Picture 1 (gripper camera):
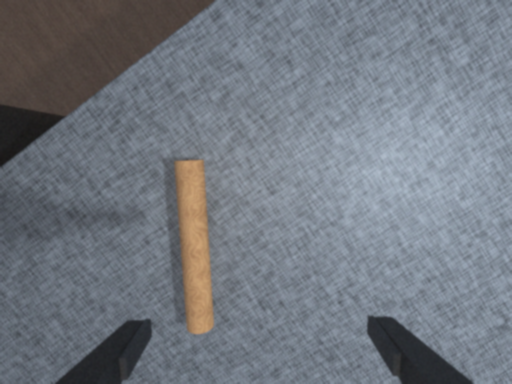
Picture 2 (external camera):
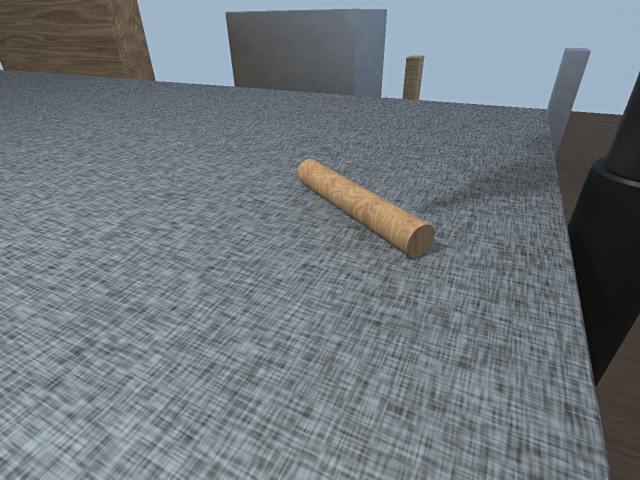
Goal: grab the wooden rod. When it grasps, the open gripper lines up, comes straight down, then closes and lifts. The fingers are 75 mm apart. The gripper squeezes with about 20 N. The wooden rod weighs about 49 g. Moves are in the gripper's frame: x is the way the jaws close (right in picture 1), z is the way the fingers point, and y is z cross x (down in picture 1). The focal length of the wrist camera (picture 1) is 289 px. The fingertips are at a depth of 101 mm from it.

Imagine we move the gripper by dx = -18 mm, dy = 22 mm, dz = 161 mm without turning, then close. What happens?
A finger hits the wooden rod on the way in.

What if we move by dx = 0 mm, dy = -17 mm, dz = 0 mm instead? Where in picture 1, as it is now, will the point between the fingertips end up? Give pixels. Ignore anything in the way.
[258, 279]

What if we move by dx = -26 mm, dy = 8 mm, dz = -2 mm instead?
[185, 352]

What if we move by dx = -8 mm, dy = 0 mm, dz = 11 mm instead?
[238, 309]

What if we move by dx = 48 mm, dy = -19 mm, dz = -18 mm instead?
[432, 296]
